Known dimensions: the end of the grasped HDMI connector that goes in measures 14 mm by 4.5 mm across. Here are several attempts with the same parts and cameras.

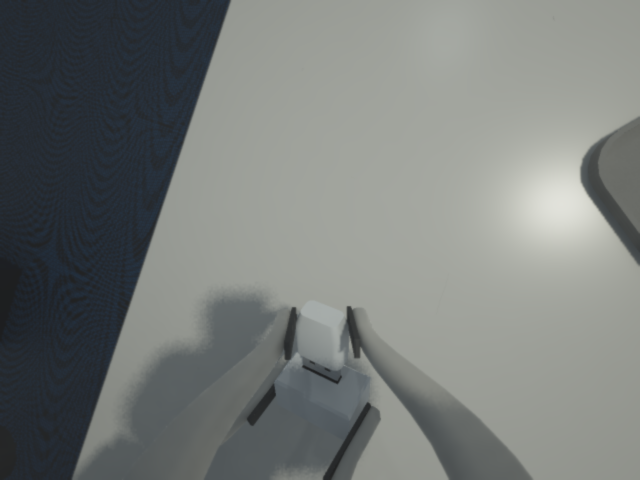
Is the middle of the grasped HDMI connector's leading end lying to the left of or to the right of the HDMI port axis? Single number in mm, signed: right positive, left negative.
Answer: 0.1

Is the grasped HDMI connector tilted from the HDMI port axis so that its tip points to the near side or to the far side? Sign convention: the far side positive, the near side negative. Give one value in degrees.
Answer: 0

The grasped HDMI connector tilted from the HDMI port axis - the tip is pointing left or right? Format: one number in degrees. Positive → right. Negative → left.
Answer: 0
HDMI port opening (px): (322, 369)

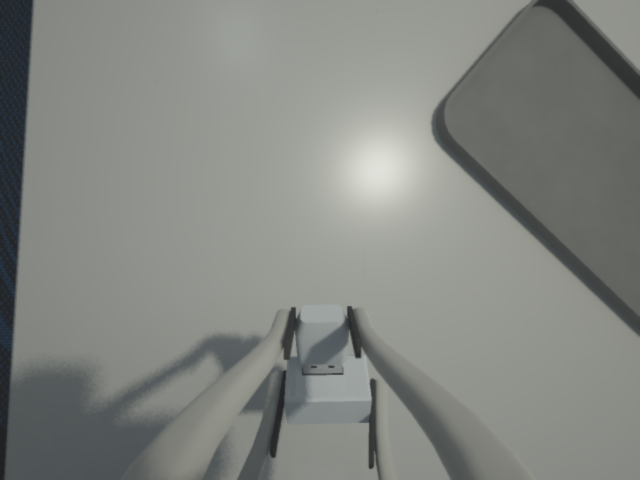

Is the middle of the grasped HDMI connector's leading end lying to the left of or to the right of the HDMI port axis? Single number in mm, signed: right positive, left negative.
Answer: 0.0

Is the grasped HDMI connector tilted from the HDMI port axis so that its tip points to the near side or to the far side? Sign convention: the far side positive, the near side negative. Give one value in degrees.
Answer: 0

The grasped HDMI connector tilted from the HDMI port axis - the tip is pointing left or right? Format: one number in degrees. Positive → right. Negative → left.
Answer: 0
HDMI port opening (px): (322, 368)

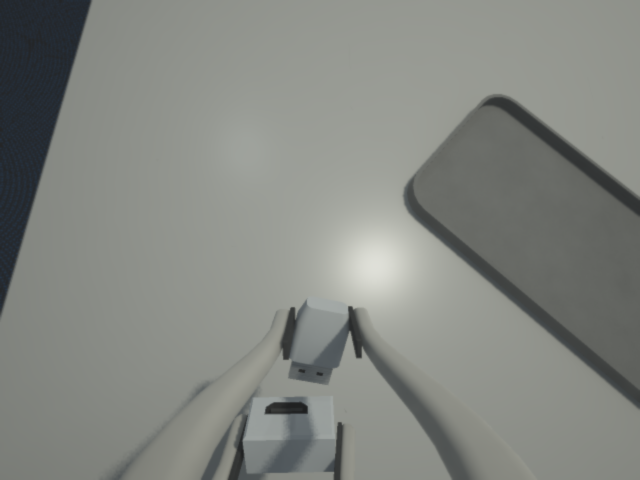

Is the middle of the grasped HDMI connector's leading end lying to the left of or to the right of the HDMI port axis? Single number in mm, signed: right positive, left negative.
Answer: 8.1

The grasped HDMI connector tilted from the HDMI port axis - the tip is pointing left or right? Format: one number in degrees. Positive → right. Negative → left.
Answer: -14
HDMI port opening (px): (286, 408)

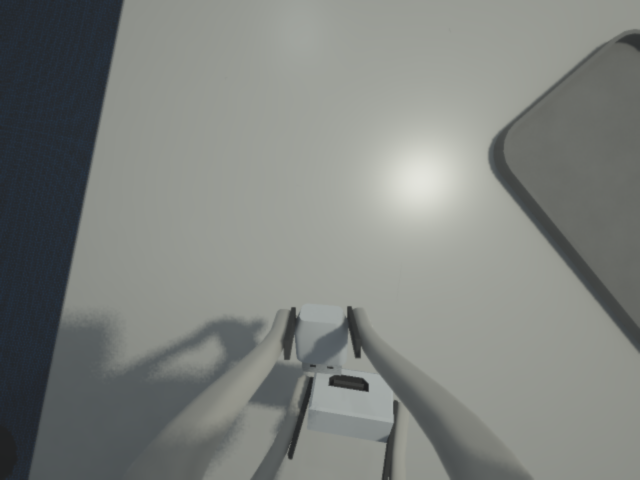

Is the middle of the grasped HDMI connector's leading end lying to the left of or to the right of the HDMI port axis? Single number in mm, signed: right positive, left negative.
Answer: -10.4

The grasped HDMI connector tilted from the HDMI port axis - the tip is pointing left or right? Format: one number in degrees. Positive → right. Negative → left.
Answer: 4
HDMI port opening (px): (349, 382)

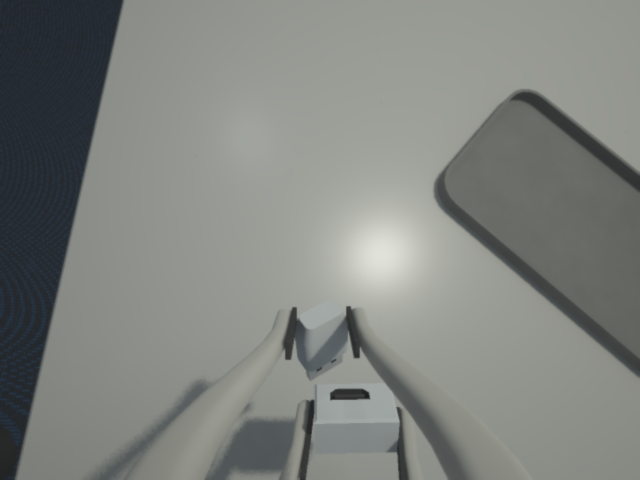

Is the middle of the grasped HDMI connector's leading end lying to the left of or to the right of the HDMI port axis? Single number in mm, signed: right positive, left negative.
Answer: -9.7

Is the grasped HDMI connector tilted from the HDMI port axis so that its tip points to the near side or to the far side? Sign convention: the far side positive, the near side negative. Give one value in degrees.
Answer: 15
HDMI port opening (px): (349, 394)

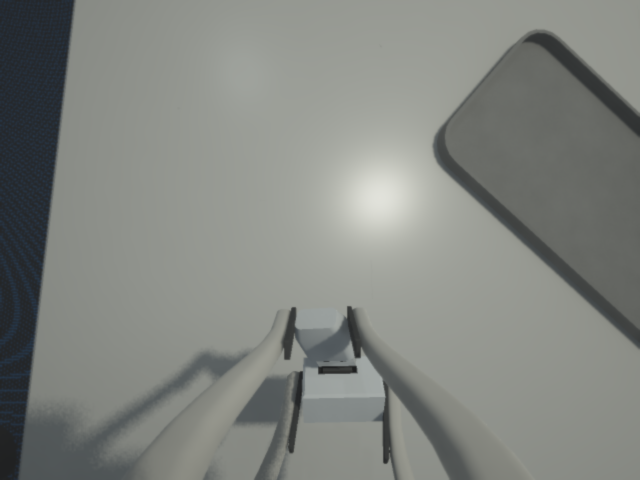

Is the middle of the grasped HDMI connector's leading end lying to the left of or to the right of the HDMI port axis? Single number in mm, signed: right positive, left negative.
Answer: 0.1

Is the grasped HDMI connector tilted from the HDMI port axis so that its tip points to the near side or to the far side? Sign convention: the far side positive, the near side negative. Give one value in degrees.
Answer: 14

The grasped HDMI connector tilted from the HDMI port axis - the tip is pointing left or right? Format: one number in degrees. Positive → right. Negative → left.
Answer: 14
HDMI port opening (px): (337, 367)

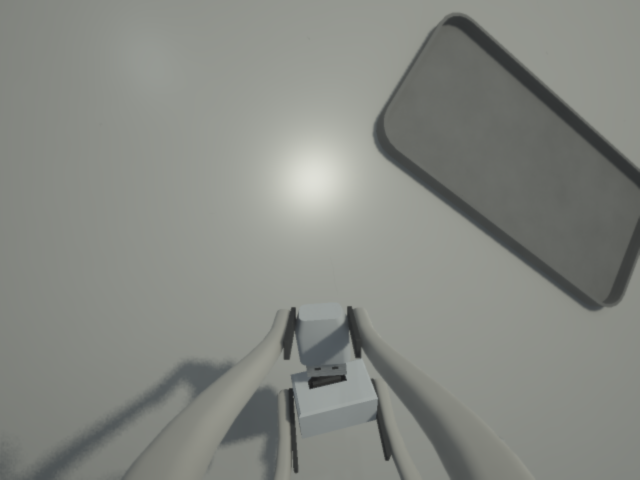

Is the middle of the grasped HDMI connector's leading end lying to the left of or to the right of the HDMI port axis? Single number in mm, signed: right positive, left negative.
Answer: 0.3

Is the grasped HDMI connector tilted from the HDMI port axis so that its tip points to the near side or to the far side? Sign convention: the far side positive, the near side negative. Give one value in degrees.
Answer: -2

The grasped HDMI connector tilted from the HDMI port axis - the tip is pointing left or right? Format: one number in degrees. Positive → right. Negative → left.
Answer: 3
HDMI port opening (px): (326, 378)

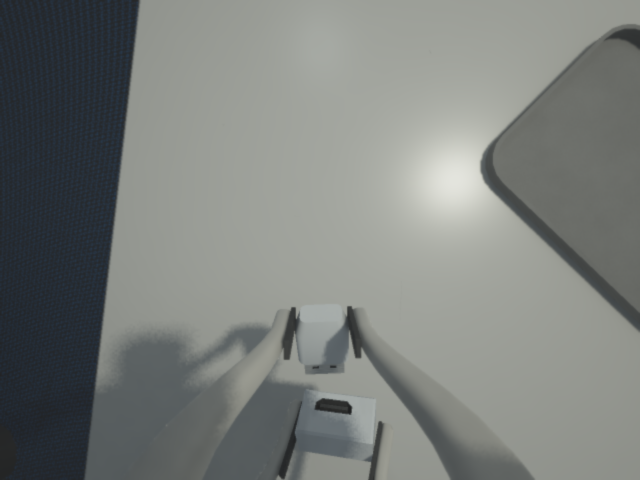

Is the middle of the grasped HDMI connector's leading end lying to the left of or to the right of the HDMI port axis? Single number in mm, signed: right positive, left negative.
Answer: -1.7

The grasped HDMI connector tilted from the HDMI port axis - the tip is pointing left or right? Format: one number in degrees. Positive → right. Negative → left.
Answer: -2
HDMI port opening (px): (333, 405)
